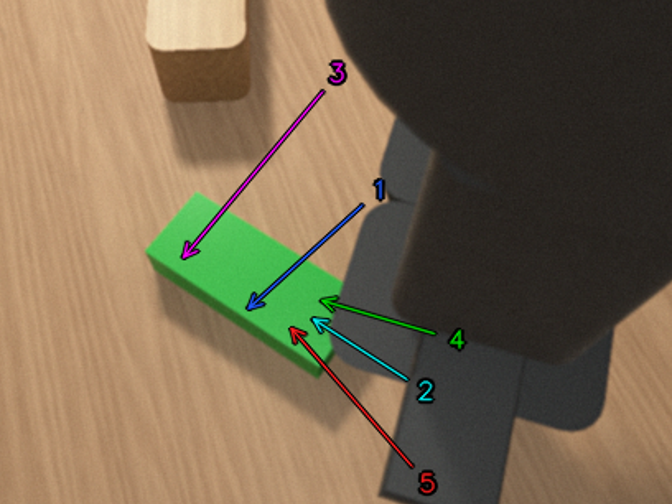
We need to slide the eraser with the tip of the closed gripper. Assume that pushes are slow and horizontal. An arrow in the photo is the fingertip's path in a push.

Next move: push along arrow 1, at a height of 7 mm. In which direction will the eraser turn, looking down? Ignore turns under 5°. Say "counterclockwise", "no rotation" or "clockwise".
clockwise
